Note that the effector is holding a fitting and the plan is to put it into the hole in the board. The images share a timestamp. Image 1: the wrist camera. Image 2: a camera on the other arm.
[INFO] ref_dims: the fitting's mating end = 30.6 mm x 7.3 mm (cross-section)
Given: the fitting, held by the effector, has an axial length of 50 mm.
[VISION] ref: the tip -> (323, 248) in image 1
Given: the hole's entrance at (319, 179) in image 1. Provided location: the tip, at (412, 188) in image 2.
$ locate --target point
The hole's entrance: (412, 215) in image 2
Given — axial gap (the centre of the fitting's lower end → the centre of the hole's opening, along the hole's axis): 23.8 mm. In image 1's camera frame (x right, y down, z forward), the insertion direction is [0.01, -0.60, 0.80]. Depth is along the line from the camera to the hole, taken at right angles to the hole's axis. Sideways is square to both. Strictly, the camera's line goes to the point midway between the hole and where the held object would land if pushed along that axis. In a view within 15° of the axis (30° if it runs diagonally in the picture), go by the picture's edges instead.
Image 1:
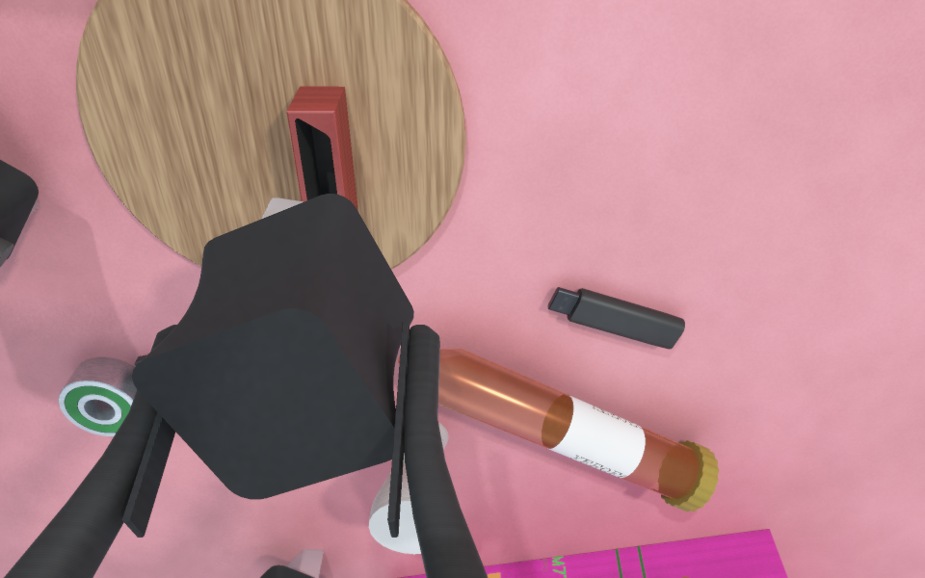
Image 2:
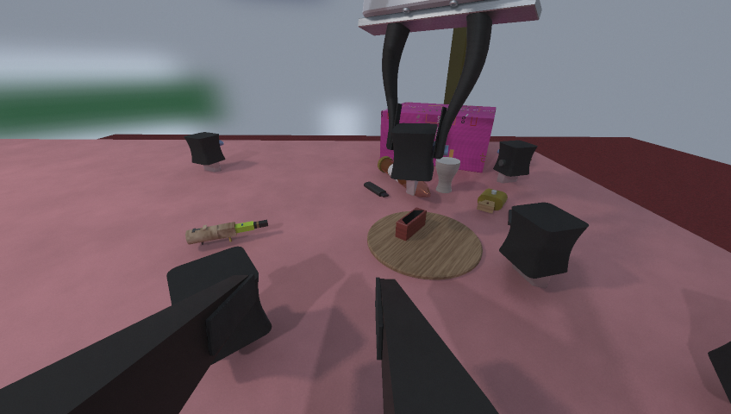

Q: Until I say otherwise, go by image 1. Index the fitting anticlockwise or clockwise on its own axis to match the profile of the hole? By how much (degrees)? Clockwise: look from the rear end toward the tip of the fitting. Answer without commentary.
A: 22.7° clockwise
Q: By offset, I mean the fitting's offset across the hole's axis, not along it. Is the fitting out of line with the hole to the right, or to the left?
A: right
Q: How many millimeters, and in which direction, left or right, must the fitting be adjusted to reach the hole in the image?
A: 6 mm, left
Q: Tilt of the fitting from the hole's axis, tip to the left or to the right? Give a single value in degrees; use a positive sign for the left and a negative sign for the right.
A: 0.2
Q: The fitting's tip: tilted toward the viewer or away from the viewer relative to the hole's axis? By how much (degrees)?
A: 2.8° away
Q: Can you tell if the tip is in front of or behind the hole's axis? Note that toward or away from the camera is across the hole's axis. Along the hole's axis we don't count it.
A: Behind
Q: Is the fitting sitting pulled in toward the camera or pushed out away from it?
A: Pushed out away from the camera, 2 mm.
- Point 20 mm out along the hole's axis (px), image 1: (303, 223)
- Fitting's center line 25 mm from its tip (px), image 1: (302, 317)
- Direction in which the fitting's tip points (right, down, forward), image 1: [-0.01, -0.56, 0.83]
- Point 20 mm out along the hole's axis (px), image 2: (414, 195)
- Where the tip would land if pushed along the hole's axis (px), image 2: (410, 212)
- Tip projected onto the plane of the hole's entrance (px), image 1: (340, 195)
